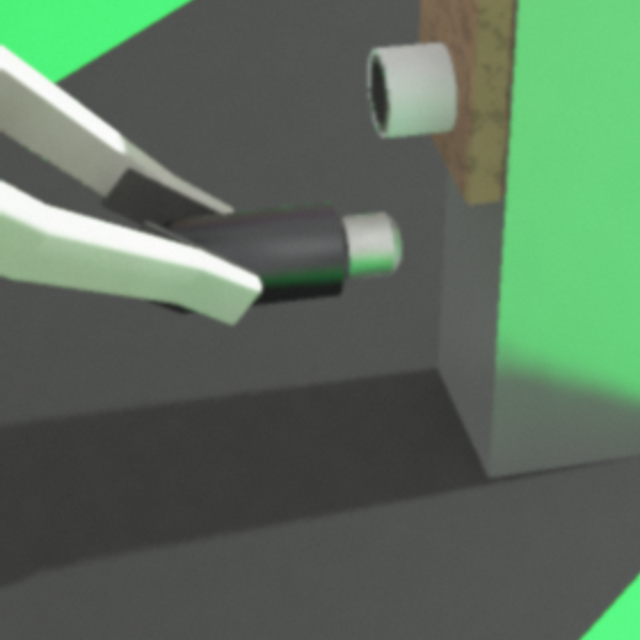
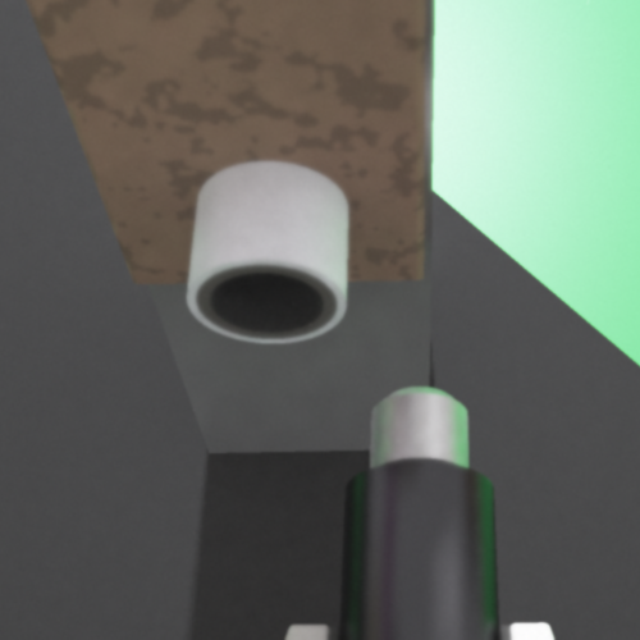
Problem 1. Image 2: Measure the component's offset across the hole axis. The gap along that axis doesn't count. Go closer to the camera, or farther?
Closer.
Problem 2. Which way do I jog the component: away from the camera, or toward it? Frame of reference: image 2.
toward
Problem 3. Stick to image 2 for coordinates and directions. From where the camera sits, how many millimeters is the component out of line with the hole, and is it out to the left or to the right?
21 mm, to the right
